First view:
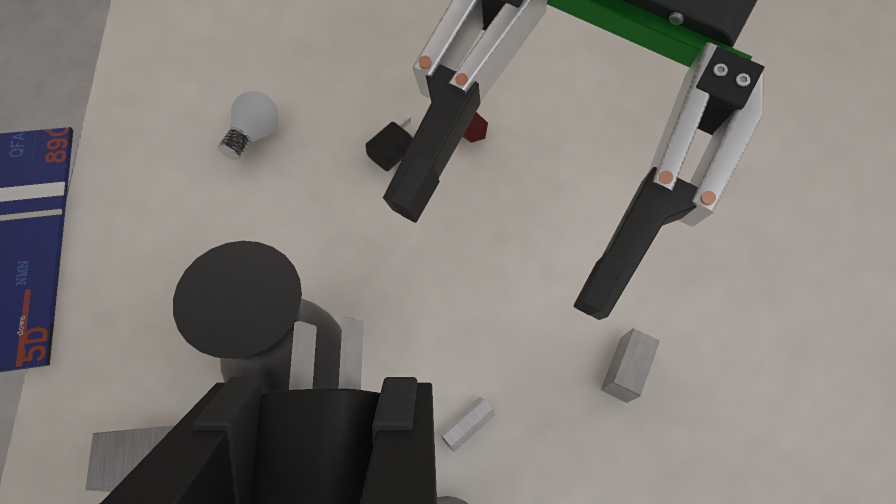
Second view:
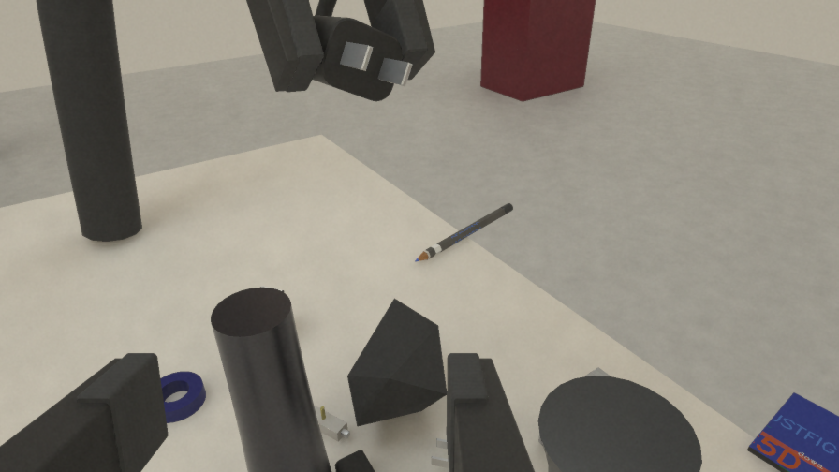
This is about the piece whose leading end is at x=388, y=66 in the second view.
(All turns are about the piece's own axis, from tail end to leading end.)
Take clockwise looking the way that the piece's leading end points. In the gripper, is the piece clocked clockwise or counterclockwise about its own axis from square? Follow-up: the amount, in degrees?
22.9° counterclockwise
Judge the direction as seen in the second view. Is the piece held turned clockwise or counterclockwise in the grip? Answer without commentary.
Clockwise
